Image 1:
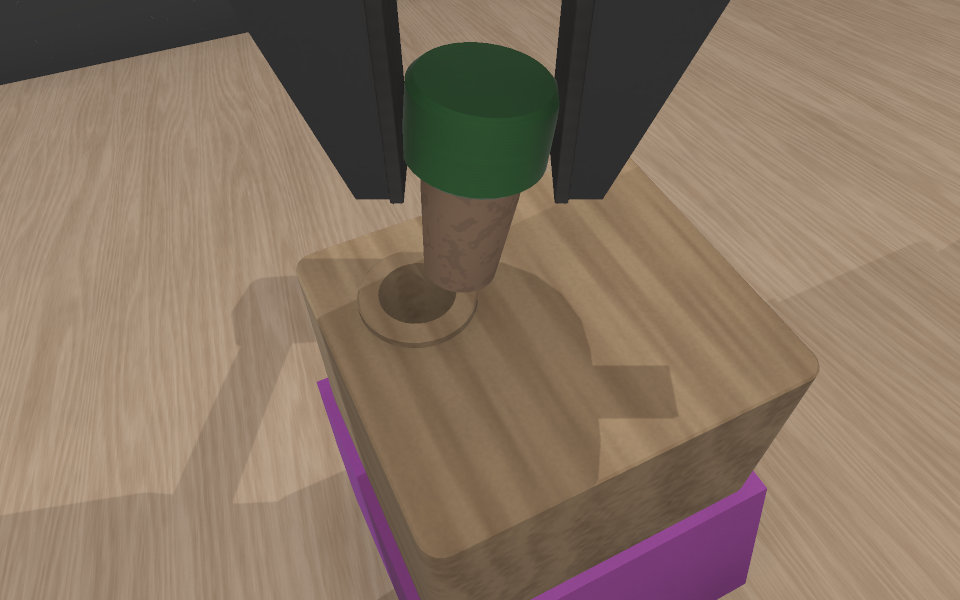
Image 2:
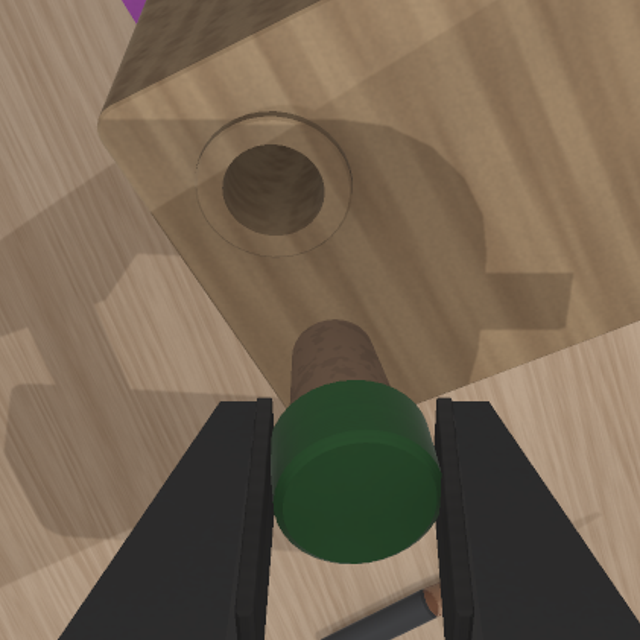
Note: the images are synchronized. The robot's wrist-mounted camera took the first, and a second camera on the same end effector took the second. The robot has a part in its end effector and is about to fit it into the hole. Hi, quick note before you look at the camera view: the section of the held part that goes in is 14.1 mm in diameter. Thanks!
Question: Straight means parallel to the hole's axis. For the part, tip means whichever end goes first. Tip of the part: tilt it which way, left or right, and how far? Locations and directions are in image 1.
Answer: 7° to the right
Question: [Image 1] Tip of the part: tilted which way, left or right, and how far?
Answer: 7° to the left
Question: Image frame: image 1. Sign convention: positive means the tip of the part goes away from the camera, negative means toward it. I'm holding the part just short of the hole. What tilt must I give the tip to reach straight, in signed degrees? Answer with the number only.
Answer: 4
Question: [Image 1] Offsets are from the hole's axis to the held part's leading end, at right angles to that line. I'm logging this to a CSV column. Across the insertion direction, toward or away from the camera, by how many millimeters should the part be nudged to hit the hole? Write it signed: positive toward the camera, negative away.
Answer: -13.7
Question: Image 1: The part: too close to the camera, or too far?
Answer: Too close
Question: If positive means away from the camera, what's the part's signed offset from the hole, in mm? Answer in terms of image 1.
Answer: -13.7 mm
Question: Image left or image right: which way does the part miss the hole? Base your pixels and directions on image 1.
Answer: Image right
